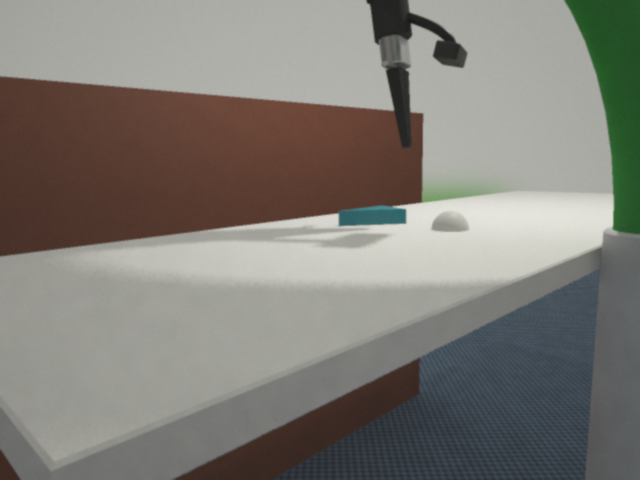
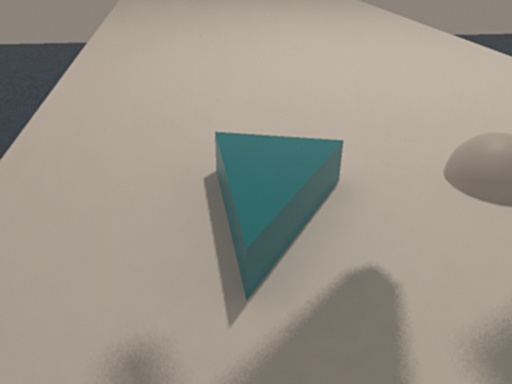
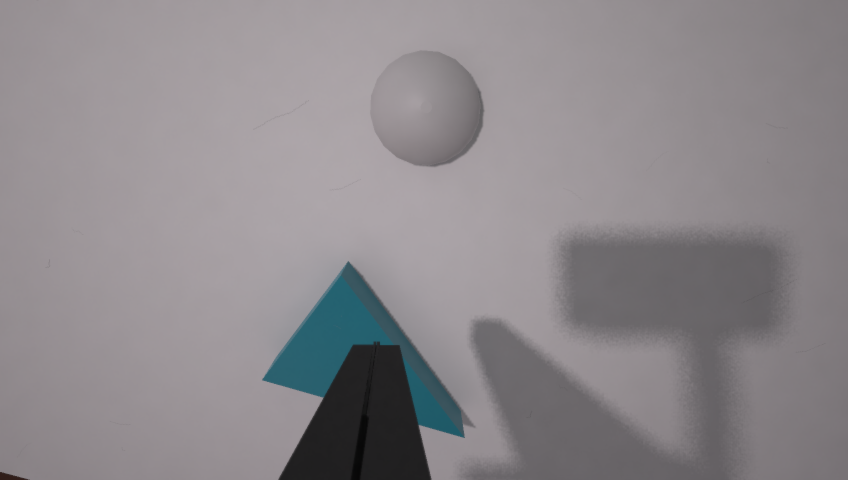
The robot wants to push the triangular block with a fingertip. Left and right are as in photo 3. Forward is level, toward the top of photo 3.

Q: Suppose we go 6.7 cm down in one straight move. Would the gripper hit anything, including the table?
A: No
